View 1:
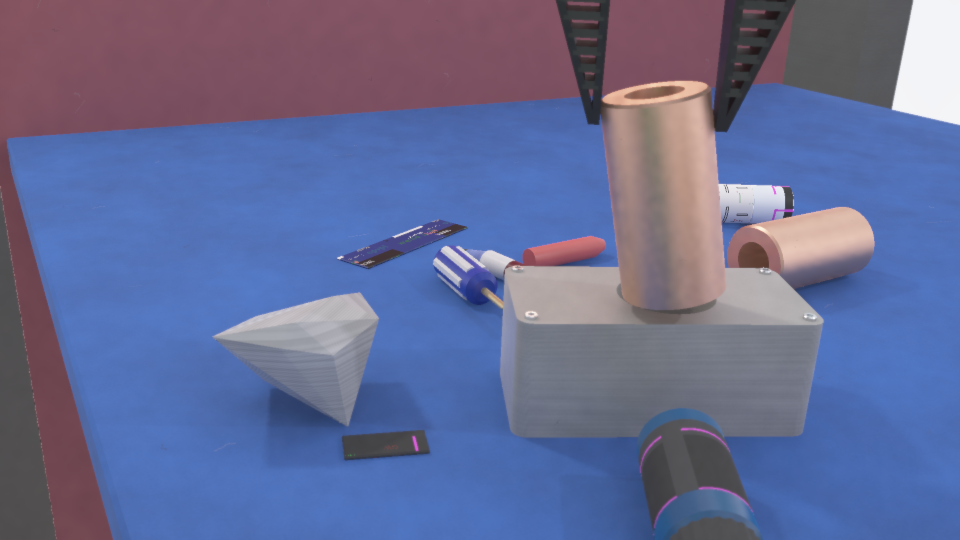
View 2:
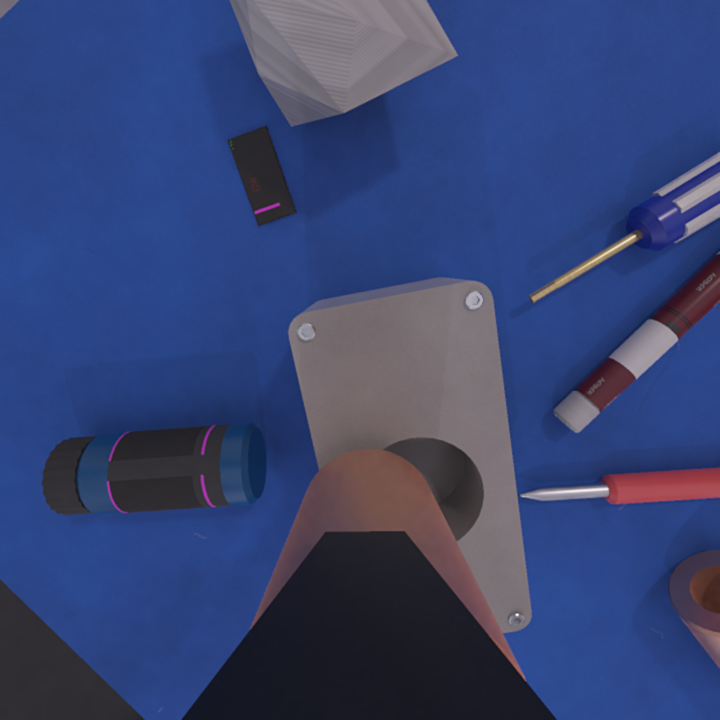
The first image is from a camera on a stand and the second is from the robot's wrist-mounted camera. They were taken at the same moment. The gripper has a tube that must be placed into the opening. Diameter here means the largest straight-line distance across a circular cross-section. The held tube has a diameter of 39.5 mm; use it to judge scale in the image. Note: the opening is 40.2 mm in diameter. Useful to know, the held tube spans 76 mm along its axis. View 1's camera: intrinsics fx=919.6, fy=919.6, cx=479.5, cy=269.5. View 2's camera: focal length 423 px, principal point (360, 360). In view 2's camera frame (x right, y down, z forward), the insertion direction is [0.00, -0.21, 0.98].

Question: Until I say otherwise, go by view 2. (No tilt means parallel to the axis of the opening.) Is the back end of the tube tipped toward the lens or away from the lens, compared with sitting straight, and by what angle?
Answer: Toward the lens, 11.3°
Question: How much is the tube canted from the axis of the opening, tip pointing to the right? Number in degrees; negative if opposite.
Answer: -1.5
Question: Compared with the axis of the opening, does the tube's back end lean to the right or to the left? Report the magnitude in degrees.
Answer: 1.5 degrees right
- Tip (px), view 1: (673, 289)
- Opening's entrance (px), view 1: (666, 294)
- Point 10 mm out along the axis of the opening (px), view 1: (668, 271)
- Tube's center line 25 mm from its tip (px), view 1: (667, 228)
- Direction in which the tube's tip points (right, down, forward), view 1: [0.16, 0.93, 0.34]
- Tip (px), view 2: (368, 515)
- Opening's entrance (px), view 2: (420, 497)
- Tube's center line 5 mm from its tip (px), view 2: (369, 522)
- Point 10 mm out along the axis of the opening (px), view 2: (424, 515)
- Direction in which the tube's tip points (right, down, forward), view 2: [0.01, -0.01, 1.00]
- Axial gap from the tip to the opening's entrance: 8.9 mm
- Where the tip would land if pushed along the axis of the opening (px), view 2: (368, 499)
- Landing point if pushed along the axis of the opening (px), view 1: (671, 310)
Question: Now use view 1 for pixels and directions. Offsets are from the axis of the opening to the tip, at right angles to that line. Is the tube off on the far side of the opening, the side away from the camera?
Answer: No
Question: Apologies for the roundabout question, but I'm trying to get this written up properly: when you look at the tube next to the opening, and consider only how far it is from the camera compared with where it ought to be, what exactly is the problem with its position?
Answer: It's too close to the camera
